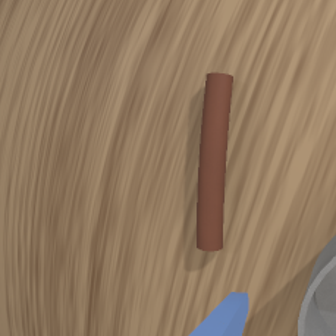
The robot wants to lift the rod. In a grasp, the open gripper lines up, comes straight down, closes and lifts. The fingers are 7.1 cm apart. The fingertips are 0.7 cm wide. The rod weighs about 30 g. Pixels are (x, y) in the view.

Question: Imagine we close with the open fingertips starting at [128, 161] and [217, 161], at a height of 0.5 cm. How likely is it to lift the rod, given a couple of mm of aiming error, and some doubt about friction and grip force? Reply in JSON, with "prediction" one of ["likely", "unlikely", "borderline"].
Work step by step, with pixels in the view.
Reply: Way in: a finger hits the rod at [211, 158].
Answer: {"prediction": "unlikely"}
